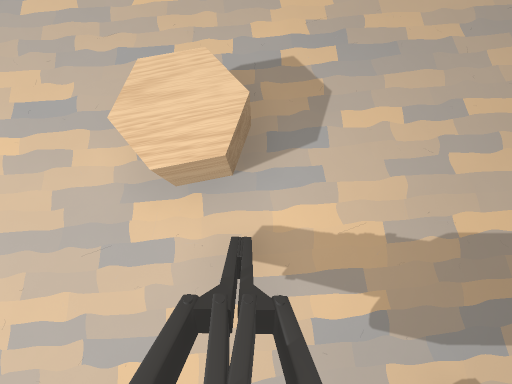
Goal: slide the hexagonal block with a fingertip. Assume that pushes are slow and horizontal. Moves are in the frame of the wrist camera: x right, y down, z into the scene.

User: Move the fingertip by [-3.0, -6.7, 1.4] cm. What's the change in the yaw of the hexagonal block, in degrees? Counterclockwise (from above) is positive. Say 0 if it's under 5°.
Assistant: 0

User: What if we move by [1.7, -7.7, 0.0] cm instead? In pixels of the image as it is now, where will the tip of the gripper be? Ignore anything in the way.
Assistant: [267, 134]
